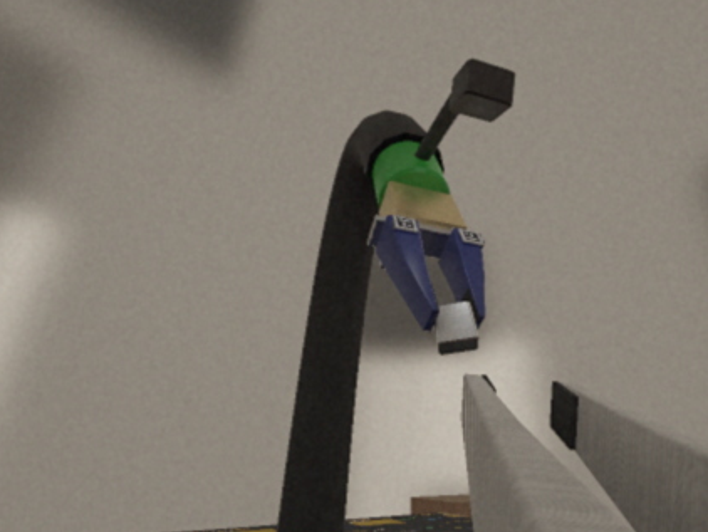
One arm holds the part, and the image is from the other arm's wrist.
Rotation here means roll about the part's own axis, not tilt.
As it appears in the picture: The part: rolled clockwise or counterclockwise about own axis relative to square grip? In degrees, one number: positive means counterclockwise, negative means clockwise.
+25
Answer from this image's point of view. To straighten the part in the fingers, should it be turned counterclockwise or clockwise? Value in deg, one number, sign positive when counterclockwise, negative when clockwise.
-25
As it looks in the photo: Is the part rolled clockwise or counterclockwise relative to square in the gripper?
Counterclockwise
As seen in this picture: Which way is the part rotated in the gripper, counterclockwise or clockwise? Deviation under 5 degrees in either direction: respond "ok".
Counterclockwise
